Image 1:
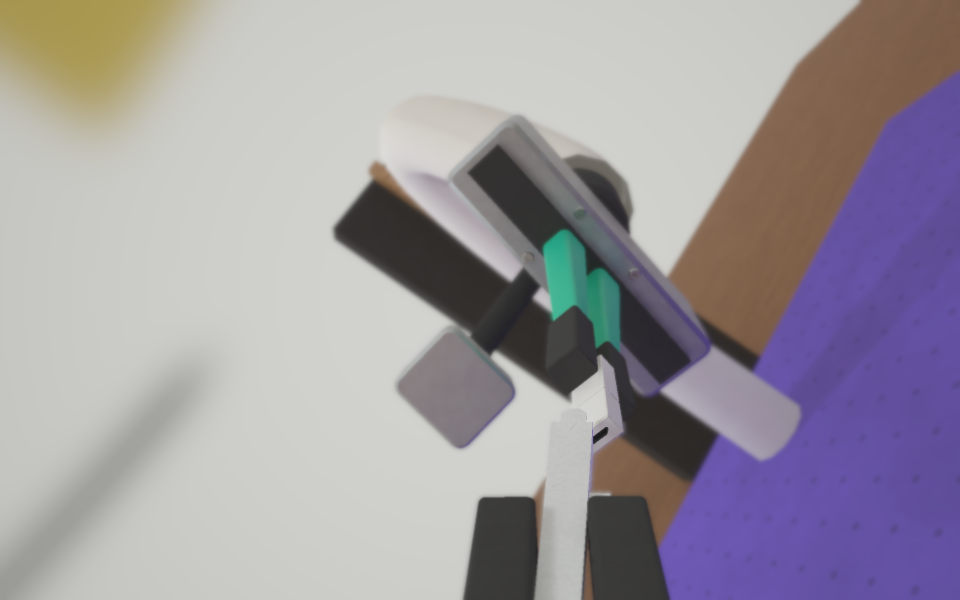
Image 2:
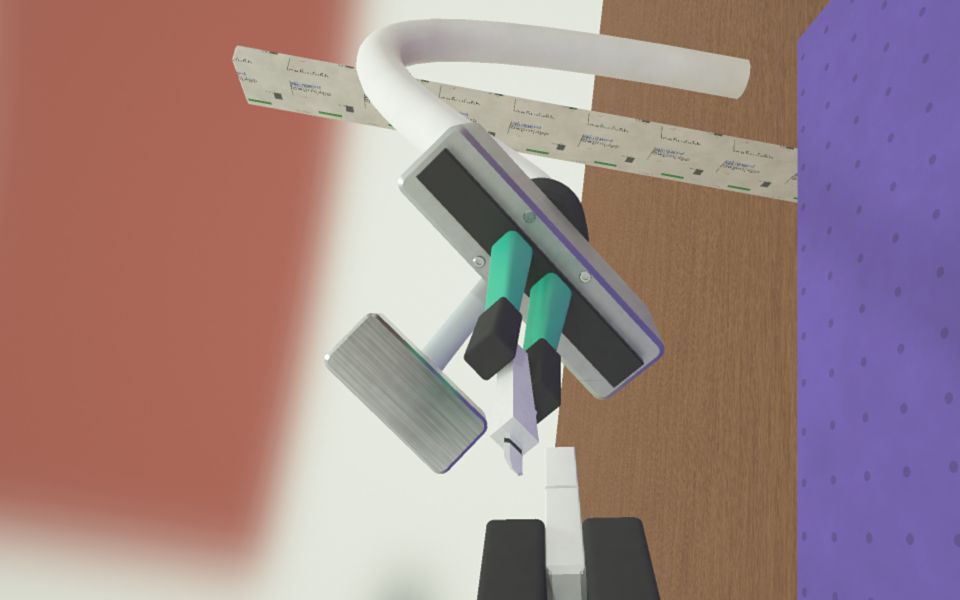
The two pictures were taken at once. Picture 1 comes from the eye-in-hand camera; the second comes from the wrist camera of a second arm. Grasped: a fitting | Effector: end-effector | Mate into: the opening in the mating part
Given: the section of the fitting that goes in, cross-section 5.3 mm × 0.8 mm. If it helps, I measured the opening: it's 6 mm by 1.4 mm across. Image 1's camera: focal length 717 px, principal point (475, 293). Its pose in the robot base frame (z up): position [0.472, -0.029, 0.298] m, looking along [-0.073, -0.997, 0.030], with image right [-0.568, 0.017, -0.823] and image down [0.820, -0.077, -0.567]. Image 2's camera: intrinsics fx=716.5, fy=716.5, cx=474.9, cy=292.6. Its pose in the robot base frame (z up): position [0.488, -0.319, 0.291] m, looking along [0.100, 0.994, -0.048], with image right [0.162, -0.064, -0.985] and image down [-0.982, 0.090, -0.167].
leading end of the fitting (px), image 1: (574, 409)
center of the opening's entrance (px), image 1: (597, 437)
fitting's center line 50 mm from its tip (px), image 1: (562, 556)
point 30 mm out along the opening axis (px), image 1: (605, 518)
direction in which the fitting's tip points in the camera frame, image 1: [0.16, -0.27, 0.95]
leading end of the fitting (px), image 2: (514, 471)
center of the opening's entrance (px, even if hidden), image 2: (560, 470)
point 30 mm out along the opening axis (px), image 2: (557, 404)
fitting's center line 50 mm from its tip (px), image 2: (513, 370)
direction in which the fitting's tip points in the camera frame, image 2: [-0.05, 0.28, -0.96]
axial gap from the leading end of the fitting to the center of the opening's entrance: 1.5 mm
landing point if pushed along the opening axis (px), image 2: (514, 476)
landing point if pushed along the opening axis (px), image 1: (574, 406)

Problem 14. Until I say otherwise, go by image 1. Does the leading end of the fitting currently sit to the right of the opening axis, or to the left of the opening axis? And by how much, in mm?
left, 4.6 mm

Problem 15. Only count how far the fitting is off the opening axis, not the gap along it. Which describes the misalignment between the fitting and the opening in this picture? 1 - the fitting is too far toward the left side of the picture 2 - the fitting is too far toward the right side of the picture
1

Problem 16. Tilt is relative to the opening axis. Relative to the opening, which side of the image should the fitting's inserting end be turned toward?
Left

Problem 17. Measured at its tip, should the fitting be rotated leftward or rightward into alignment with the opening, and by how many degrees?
Leftward, 2°

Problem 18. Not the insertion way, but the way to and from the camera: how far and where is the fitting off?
7.4 mm too close to the camera

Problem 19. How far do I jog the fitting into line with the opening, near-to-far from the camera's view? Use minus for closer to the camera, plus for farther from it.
+7.4 mm

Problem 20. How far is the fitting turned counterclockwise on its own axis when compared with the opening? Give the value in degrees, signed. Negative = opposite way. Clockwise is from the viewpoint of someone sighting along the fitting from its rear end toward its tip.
-39

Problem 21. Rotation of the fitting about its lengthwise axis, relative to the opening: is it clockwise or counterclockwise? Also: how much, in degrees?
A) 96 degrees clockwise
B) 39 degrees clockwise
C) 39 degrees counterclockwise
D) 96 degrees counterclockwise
B

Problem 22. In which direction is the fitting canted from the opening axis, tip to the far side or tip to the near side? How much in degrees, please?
far side, 1 degree

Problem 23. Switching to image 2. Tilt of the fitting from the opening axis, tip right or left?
right

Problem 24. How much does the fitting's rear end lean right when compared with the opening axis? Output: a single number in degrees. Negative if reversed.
-2
